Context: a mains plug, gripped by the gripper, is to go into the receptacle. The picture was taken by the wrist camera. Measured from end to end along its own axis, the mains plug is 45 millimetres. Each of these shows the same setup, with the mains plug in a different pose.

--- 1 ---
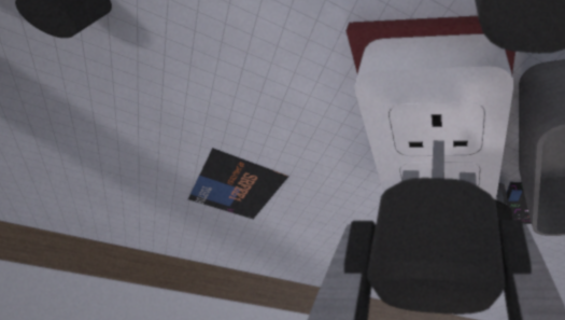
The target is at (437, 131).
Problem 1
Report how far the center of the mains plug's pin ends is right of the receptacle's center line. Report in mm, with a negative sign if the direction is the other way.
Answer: 0.5

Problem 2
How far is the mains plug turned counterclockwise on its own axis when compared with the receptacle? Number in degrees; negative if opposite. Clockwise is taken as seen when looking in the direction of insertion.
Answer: -2
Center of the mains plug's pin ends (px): (439, 159)

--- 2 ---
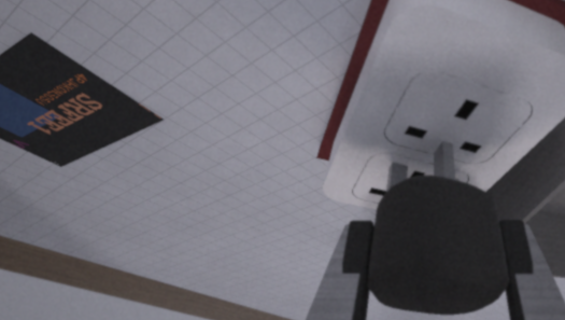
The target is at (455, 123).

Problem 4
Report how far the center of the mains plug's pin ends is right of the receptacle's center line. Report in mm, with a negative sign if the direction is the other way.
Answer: -8.6

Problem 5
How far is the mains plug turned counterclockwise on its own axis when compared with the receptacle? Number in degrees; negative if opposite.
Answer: 1
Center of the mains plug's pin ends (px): (434, 159)

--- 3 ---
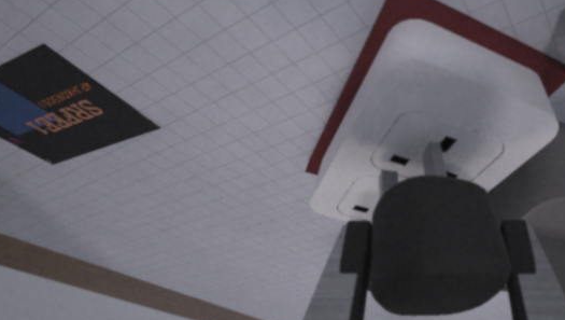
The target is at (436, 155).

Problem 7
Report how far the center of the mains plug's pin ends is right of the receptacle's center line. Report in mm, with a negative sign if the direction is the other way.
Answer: -4.8

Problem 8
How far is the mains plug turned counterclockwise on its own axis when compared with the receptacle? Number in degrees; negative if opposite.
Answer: 7
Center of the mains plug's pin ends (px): (423, 161)

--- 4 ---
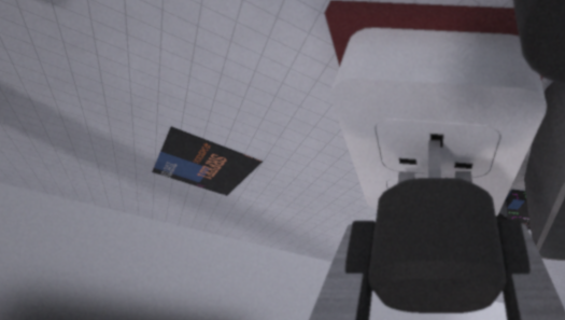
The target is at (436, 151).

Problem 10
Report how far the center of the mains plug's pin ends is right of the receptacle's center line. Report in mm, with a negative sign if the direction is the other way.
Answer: -0.4

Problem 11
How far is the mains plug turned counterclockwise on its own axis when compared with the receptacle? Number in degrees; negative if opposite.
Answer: 2
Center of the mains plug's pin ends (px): (434, 159)

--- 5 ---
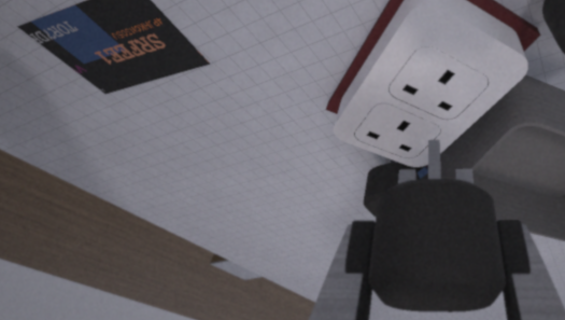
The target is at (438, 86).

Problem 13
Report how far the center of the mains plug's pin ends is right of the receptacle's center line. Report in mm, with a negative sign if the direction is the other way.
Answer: -2.2

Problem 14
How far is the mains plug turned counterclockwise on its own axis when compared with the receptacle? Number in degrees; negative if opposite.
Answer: 35
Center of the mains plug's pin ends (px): (434, 157)

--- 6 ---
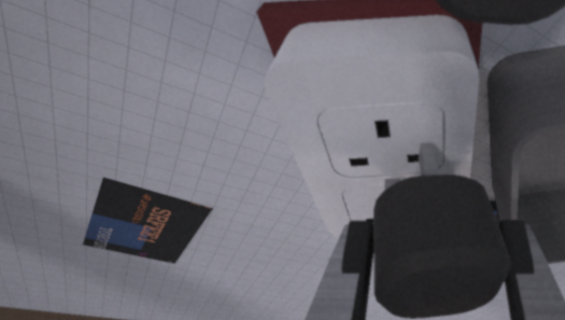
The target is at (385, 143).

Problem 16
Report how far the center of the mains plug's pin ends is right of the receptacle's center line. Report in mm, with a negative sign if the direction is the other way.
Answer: 13.8

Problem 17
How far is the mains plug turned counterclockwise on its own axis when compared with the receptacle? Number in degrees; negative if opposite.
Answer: -8
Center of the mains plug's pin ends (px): (422, 163)

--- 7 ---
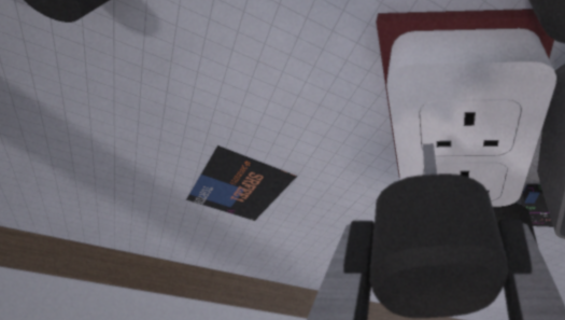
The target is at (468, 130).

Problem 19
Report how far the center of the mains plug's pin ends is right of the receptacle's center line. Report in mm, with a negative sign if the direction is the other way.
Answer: -17.3

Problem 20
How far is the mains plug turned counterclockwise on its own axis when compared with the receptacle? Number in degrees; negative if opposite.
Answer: 0
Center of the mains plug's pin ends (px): (428, 164)
